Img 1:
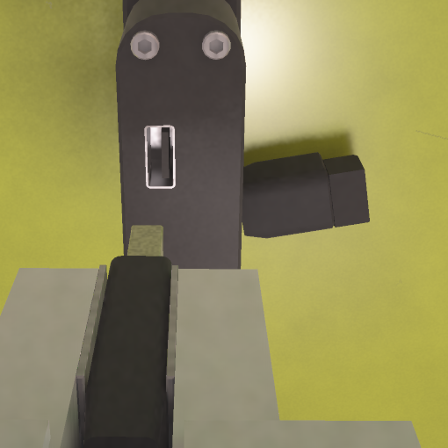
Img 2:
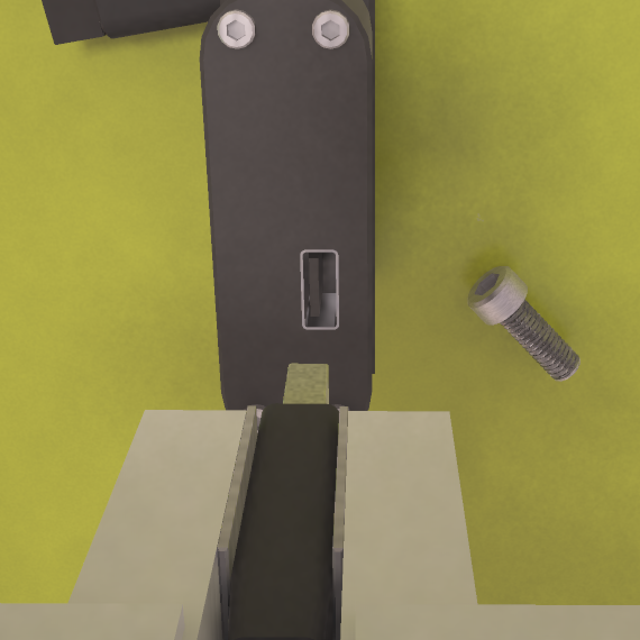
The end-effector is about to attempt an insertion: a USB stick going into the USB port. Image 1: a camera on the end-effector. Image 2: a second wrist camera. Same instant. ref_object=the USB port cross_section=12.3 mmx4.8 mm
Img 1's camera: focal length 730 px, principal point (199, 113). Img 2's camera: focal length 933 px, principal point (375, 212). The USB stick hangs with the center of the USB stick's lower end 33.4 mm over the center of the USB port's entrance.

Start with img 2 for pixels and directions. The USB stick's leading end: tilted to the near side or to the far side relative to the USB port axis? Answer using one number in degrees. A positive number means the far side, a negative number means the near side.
-0.6
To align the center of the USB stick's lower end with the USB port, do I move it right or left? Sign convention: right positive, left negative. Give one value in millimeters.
-0.4
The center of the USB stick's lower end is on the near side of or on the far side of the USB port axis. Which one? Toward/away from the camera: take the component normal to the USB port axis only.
Near side
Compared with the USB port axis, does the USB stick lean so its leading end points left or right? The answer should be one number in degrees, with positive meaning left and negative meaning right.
0.4
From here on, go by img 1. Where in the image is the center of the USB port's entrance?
(160, 157)
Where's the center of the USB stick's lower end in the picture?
(147, 260)
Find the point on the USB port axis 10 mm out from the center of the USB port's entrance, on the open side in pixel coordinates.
(158, 181)
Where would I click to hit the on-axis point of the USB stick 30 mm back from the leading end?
(131, 413)
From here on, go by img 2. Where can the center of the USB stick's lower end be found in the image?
(309, 408)
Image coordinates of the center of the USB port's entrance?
(319, 290)
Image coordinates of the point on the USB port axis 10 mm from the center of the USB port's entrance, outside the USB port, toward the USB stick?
(316, 321)
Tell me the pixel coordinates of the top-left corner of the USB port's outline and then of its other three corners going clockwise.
(302, 252), (335, 252), (336, 327), (304, 327)
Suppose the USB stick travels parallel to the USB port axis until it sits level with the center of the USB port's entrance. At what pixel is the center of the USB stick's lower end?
(323, 284)
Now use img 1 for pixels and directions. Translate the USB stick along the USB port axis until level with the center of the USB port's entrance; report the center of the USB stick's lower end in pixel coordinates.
(157, 161)
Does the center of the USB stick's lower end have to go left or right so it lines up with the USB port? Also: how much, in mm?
Right, 0.5 mm
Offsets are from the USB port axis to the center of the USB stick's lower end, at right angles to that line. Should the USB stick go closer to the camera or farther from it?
Closer
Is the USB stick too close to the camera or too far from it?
Too far
